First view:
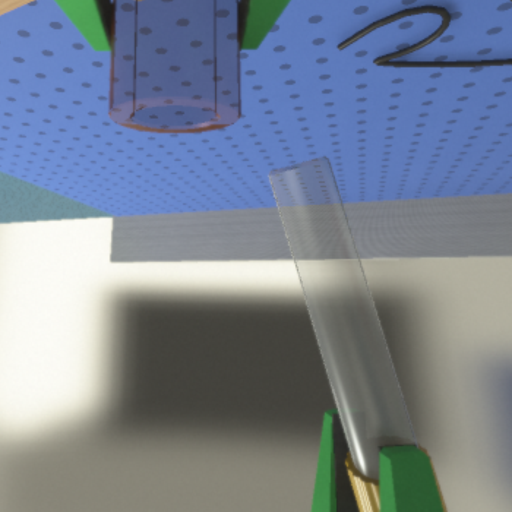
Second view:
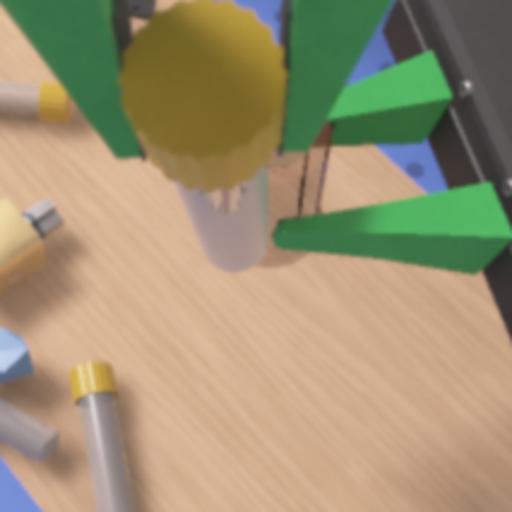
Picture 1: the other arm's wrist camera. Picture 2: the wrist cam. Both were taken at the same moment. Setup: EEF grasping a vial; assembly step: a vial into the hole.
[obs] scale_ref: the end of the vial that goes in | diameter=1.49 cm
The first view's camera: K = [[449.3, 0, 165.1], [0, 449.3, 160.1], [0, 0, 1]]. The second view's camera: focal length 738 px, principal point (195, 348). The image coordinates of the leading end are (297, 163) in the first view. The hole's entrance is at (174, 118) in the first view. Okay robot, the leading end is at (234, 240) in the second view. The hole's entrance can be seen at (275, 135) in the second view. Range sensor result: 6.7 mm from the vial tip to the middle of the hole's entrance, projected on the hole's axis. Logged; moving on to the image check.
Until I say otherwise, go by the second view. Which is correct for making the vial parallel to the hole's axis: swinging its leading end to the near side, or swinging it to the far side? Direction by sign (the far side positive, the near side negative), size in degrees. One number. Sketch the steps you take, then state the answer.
If it were straight, the vial would be seen about 29° from end-on
It's seen about 12° from end-on
Its tail end leans 29 - 12 = 17° to the near side, so its leading end points to the far side
=> -17
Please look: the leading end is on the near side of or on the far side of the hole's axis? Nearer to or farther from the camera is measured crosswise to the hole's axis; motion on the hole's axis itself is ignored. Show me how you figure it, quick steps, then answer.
The second view: leading end at (234, 240), hole at (275, 135)
The first view: leading end at (297, 163), hole at (174, 118)
Let g be the gap along the axis, d the offset away from the second view's camera, and s the offset to the right in the second view
s ≈ -8.9 mm
In the second view it looks -22.8 mm out along the axis: 0.6 g + 0.8 d + 0.03 s = -22.8
In the first view it looks 10.8 mm out along the axis: 0.96 g - 0.06 d - 0.26 s = 10.8
Solving: g = 6.8 mm, d = -33.2 mm
=> Near side
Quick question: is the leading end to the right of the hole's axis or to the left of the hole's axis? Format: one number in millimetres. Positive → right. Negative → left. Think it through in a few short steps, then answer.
Leading end at (234, 240), hole at (275, 135)
Gap along the axis ≈ 6.7 mm
Pushed straight in, it lands at (235, 254)
Its miss has a component of 37.2 px left
Scale that way ≈ 4.18 px/mm
Offset = 37.2 / 4.18 = 8.9 mm
=> -8.9
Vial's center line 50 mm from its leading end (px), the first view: (358, 367)
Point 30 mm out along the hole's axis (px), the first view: (173, 262)
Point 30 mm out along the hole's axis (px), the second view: (280, 46)
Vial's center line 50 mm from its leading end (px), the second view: (221, 172)
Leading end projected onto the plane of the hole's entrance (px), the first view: (296, 136)
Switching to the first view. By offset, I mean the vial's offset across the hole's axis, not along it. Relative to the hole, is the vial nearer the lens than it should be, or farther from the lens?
Farther
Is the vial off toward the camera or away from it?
away
